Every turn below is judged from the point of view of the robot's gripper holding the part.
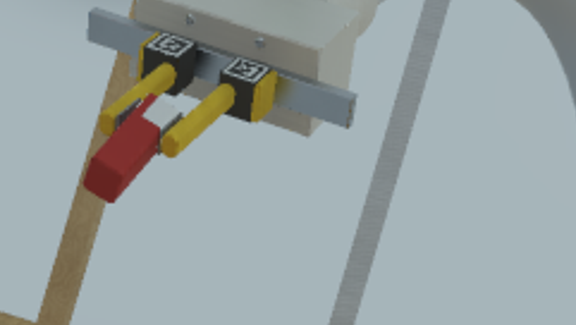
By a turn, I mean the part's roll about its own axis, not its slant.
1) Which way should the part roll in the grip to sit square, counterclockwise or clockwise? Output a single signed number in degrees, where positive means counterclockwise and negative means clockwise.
-17.1
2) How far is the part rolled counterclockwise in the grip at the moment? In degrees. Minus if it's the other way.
+17.1
